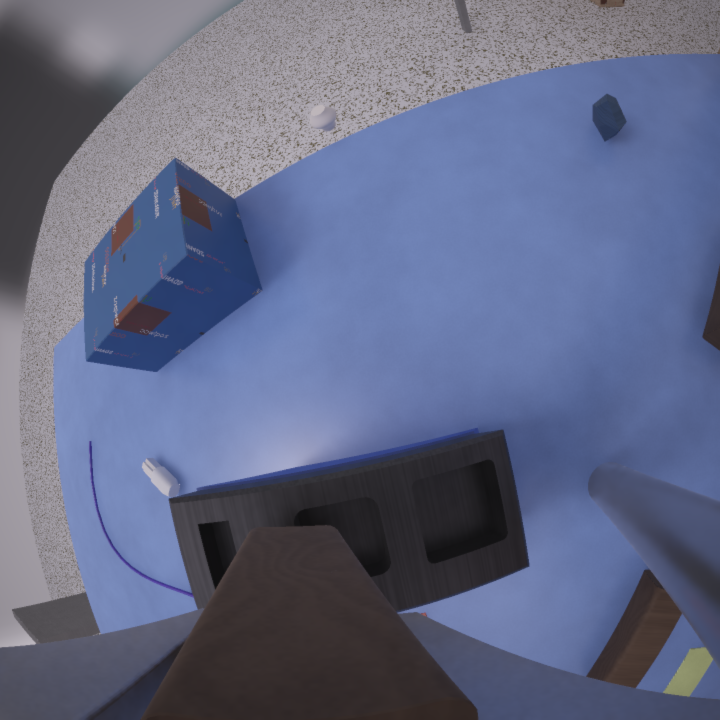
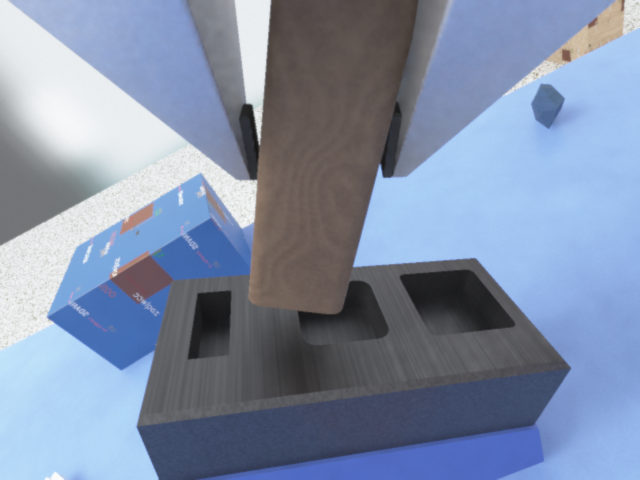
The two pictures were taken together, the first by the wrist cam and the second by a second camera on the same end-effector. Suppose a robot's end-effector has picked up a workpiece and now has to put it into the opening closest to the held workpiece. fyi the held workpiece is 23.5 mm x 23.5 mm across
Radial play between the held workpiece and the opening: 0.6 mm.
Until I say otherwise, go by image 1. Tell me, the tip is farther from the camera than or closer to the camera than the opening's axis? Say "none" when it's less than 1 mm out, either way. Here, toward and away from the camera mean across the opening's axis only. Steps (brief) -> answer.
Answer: Image 1: tip at (296, 570), opening at (342, 543)
Image 2: tip at (297, 280), opening at (339, 309)
Let g be the gap along the axis, d the offset away from image 1's camera, and s the offset to the right in image 1
s ≈ -11.6 mm
In image 1 it looks 6.2 mm out along the axis: 0.26 g + 0.94 d + 0.2 s = 6.2
In image 2 it looks 6.5 mm out along the axis: 0.72 g - 0.7 d - 0.04 s = 6.5
Solving: g = 13.6 mm, d = 5.3 mm
=> Farther
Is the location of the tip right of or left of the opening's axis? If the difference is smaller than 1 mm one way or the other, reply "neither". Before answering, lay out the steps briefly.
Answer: Tip at (296, 570), opening at (342, 543)
Gap along the axis ≈ 13.5 mm
Pushed straight in, it lands at (300, 555)
Its miss has a component of 40.5 px left
Scale that way ≈ 3.49 px/mm
Offset = 40.5 / 3.49 = 11.6 mm
=> Left
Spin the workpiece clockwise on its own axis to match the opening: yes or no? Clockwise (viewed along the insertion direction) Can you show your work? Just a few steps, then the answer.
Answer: Across its tip, its midline runs from (249, 570) to (342, 567)
Matched to the opening, that would run from (250, 577) to (341, 560)
So it's rolled about 10° clockwise
=> No
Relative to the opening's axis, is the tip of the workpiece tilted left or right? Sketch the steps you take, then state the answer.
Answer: Tip at (296, 570)
50 mm back along its center line: (304, 681)
If it were straight, that would be at (258, 687)
The difference has a component of 45.4 px right
At about 8.17 px/mm, that's 45.4 / 8.17 = 5.6 mm
Its rear end leans asin(5.6 / 50) = 6° that way, so its tip points left
=> Left
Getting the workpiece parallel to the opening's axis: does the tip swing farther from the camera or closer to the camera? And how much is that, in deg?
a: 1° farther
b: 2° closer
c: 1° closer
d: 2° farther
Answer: b
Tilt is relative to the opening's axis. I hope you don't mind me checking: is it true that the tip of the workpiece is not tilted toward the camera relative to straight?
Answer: Yes
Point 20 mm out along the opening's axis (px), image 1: (345, 564)
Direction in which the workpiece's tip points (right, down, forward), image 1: [-0.19, 0.27, 0.94]
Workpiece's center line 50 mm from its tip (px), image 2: (329, 82)
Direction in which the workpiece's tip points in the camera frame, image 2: [-0.16, 0.83, 0.53]
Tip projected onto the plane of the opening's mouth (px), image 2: (297, 316)
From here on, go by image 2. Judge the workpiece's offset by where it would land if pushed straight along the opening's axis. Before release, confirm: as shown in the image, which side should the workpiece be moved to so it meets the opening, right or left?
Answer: Right
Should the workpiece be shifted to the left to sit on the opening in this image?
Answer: No
